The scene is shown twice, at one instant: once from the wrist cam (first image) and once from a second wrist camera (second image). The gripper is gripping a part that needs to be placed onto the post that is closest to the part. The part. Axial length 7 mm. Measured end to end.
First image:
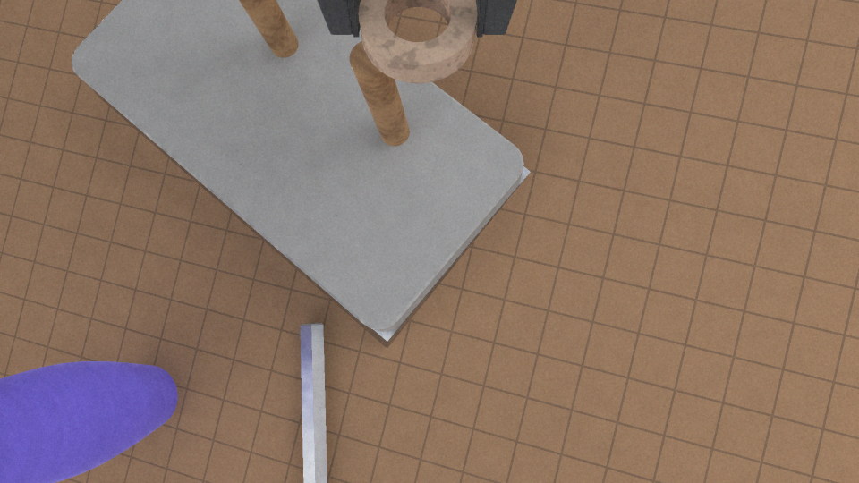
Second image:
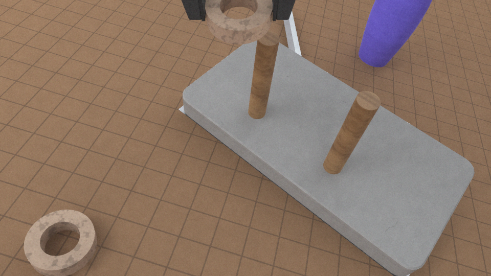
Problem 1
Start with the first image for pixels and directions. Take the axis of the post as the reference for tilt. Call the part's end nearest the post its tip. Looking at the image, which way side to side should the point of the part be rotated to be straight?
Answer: Right

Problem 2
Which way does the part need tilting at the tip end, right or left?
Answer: Right

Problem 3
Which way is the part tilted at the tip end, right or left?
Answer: Left

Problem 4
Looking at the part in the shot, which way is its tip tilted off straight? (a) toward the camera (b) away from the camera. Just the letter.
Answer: a

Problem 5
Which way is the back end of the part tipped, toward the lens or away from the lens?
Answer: Away from the lens

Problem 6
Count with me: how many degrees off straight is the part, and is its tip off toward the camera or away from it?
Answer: 5 degrees, toward the camera.

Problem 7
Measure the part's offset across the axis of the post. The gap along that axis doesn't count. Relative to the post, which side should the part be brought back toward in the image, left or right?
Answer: Left

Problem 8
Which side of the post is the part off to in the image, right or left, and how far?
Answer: Right, 11 mm

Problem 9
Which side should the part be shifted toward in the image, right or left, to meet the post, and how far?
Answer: Left, 11 mm
